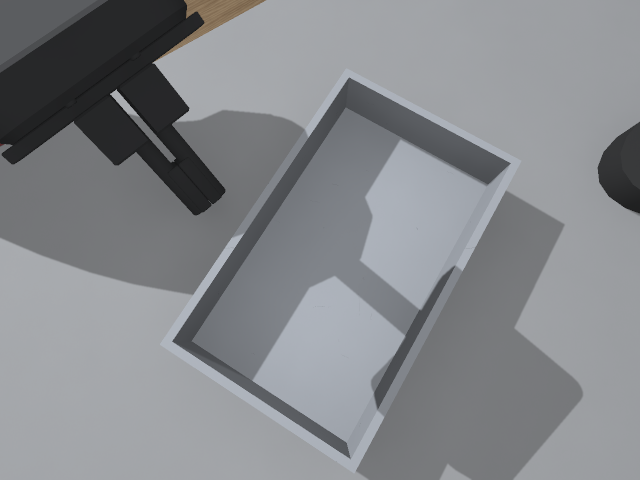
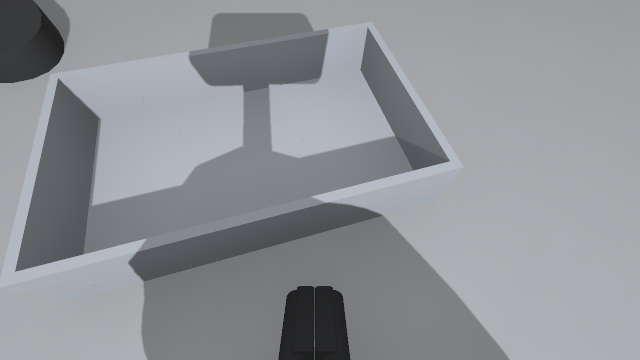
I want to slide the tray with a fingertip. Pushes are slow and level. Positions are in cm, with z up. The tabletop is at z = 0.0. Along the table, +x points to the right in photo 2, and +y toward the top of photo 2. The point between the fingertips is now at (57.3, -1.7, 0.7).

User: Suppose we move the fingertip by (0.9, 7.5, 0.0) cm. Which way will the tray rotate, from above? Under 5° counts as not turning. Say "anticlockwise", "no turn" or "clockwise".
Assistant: anticlockwise

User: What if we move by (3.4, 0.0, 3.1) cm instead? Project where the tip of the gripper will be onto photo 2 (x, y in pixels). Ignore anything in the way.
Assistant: (427, 293)
